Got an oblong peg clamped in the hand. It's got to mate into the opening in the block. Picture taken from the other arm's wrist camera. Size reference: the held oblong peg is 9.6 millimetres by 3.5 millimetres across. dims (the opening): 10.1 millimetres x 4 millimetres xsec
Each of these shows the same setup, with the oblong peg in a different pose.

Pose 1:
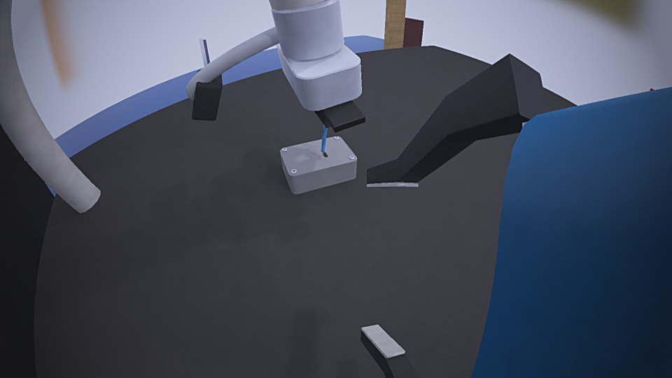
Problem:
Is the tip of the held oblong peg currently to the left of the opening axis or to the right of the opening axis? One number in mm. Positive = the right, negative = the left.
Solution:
-2.3

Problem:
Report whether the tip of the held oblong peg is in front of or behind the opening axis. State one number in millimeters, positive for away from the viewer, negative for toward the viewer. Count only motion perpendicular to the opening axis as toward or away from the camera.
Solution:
-4.4

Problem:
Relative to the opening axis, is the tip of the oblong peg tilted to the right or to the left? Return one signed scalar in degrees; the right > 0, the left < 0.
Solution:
-9
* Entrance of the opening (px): (325, 154)

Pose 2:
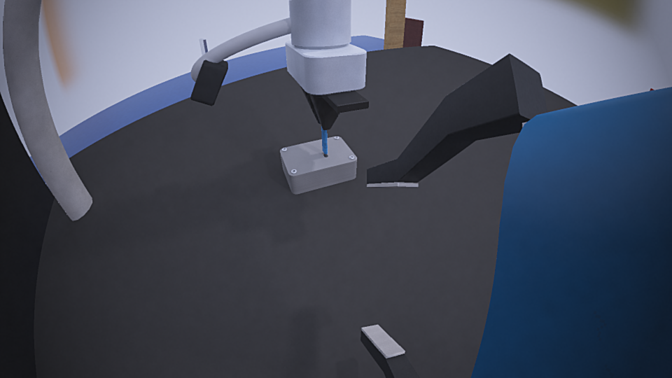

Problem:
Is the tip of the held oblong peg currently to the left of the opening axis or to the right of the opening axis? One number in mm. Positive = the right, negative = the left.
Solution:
0.0

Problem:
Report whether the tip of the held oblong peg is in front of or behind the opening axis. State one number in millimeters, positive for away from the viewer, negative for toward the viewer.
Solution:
0.0

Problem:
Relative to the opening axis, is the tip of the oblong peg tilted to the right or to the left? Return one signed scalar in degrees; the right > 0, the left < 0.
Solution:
0
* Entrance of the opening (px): (325, 154)

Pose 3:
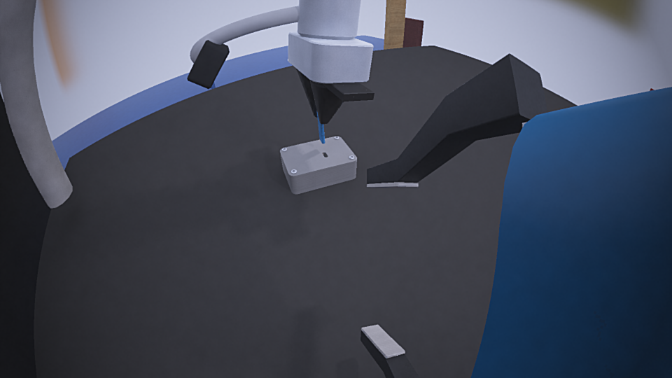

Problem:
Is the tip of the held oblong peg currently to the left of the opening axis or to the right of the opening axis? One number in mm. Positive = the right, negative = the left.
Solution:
-2.3

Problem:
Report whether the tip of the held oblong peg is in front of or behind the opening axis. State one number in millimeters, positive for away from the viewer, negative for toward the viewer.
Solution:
8.2

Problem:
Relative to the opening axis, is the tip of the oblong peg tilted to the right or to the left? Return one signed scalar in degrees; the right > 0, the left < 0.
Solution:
2
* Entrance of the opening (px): (325, 154)
